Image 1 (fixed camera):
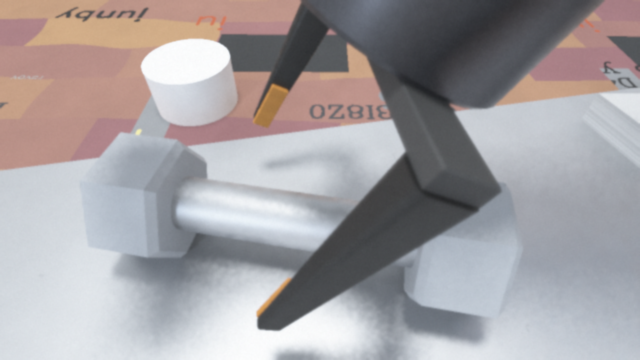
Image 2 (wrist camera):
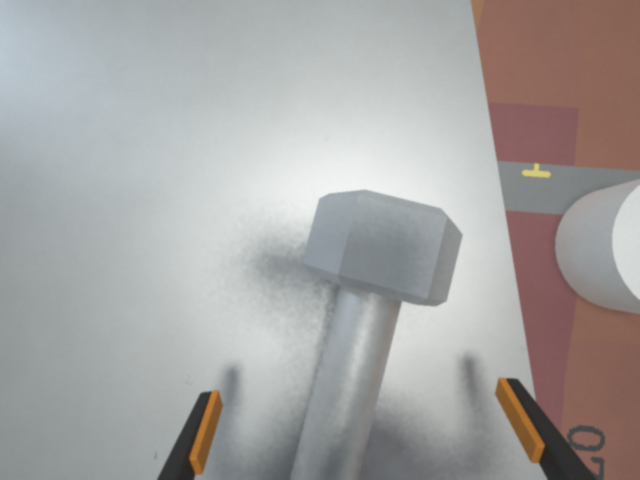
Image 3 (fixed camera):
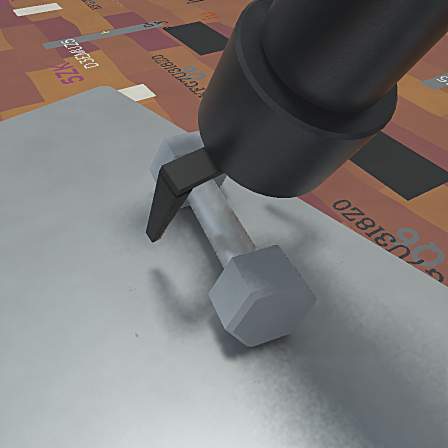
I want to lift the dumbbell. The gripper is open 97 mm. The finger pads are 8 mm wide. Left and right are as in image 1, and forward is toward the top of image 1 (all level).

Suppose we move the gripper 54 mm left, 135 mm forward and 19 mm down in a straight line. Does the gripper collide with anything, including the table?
Yes
